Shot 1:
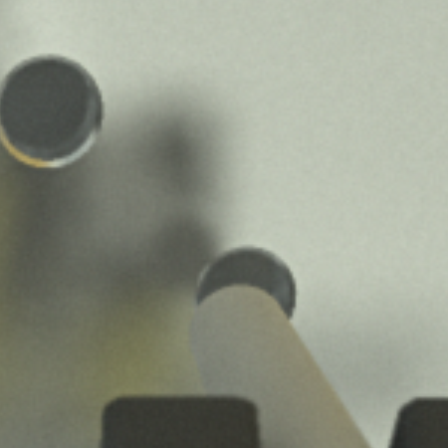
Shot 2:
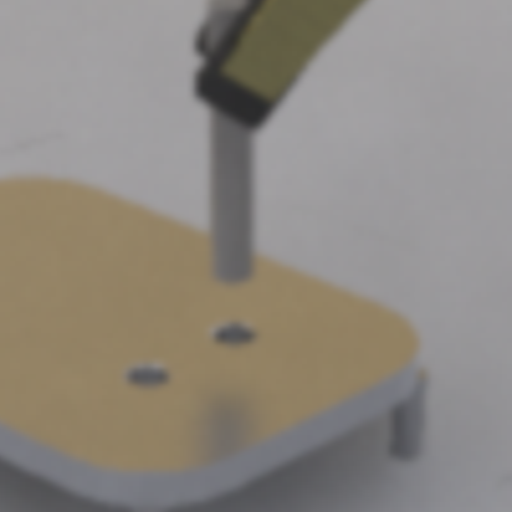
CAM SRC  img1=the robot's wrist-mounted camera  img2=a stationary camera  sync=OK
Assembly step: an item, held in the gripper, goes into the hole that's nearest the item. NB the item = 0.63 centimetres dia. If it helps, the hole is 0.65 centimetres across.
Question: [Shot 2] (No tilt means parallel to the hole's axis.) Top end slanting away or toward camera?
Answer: toward
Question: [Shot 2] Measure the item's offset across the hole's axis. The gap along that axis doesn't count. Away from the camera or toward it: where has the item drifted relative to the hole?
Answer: Toward it
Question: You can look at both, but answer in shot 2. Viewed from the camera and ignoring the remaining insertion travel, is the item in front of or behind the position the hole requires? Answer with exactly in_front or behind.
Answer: in_front
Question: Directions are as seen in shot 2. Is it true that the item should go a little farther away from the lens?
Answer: Yes
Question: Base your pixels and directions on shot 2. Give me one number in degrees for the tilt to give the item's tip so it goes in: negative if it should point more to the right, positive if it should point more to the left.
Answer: +2°
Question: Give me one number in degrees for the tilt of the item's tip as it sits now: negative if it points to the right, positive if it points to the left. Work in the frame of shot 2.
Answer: -2°
